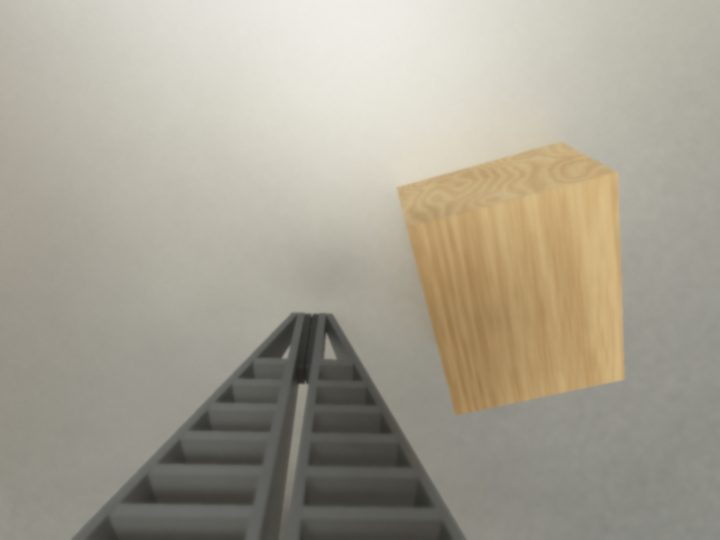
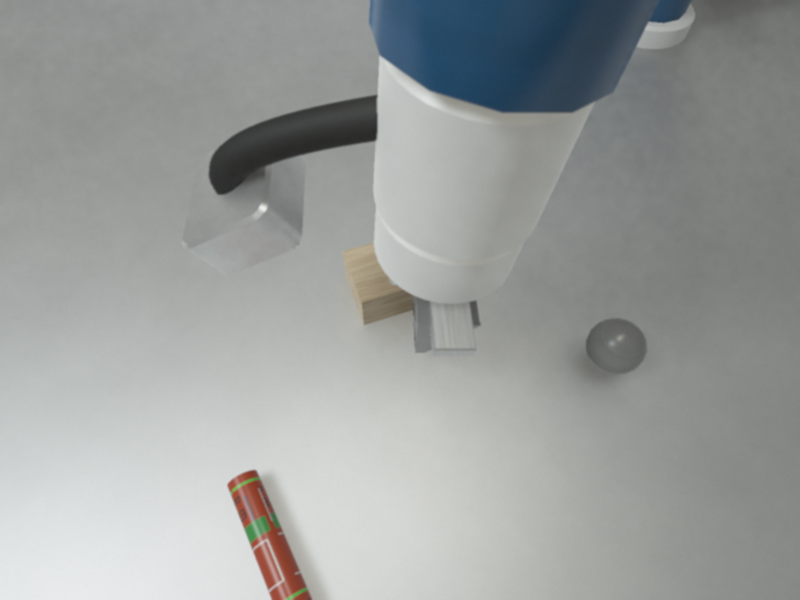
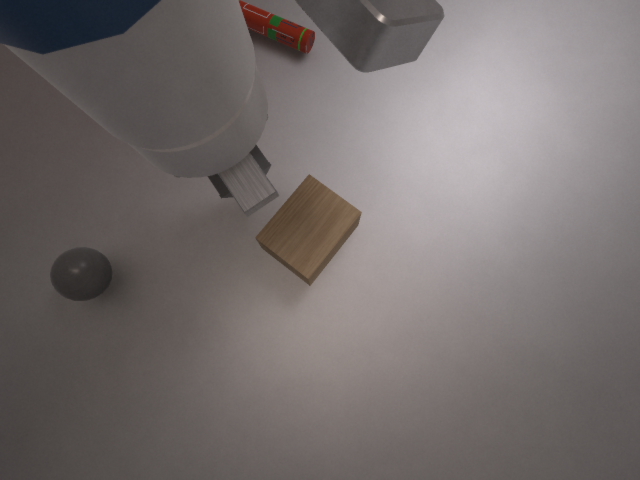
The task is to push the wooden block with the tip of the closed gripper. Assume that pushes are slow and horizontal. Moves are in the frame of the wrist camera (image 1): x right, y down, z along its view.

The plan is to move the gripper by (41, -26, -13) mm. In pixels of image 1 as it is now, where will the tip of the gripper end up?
(483, 218)

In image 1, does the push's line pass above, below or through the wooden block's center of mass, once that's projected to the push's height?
Above it

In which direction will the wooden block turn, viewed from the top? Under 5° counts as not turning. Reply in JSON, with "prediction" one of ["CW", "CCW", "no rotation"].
{"prediction": "CW"}

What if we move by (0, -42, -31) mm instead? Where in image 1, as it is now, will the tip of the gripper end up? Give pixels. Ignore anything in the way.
(295, 122)

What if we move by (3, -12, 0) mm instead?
(323, 275)

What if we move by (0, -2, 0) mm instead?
(312, 313)
